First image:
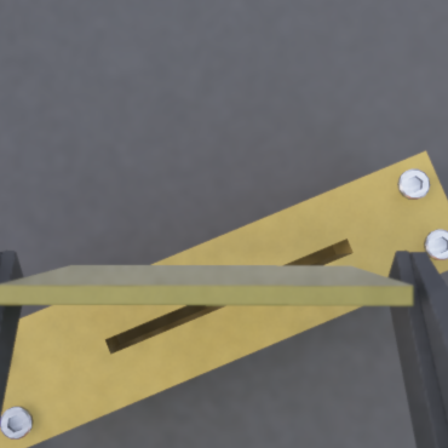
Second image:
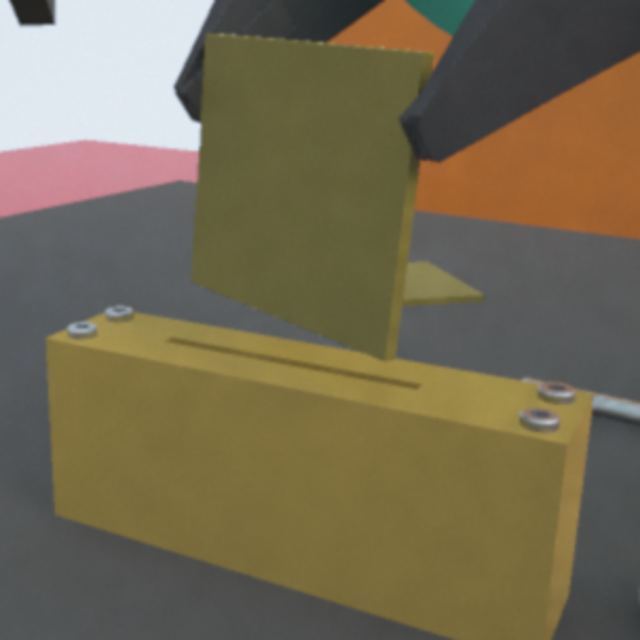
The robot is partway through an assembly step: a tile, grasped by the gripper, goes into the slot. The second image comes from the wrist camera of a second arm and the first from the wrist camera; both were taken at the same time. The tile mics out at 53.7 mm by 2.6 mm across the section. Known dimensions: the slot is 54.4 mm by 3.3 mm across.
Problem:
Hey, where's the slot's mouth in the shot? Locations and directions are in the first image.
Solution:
(229, 295)
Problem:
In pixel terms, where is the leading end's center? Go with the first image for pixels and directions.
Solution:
(210, 272)
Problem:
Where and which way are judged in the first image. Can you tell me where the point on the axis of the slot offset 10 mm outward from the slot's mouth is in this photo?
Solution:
(232, 297)
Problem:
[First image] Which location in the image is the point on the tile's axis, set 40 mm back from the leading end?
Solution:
(205, 289)
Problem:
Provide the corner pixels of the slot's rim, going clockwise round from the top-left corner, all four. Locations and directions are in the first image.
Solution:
(104, 339), (347, 238), (353, 252), (110, 354)
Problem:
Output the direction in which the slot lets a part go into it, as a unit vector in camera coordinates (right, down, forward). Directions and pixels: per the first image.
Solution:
[-0.01, 0.08, 1.00]
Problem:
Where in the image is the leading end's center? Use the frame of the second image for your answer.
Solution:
(282, 317)
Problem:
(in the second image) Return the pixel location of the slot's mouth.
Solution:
(285, 361)
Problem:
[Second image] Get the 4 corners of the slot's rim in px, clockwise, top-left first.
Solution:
(163, 341), (171, 337), (422, 384), (416, 390)
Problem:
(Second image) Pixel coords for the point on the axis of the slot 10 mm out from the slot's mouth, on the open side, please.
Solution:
(286, 312)
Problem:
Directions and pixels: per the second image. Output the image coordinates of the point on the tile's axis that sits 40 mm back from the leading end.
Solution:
(301, 97)
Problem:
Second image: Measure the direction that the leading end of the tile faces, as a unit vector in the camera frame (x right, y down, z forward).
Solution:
[-0.06, 0.95, 0.29]
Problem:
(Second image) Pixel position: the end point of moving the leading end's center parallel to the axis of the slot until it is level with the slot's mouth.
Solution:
(280, 373)
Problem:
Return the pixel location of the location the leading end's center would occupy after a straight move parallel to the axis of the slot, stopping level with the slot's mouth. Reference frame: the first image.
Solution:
(209, 271)
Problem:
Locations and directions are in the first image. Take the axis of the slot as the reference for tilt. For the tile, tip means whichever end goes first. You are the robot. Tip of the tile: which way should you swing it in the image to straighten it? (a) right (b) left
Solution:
b
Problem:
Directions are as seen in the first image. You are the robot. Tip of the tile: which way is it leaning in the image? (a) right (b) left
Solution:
a
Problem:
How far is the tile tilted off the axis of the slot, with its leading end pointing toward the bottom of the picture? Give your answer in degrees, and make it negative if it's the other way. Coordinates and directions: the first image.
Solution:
-3
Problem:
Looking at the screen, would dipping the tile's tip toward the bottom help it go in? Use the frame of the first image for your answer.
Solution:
Yes
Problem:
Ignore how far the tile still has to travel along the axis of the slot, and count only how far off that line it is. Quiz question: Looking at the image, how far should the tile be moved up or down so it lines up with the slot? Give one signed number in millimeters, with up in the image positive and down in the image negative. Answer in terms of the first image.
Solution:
-5.0 mm
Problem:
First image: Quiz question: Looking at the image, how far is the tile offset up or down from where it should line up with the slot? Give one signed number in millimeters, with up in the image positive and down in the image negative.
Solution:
+5.0 mm
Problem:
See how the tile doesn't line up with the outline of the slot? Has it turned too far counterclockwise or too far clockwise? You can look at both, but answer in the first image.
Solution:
clockwise
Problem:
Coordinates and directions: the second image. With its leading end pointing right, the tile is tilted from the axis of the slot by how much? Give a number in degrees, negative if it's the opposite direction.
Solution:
-4
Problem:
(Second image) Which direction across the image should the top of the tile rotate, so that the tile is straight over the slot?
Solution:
Left
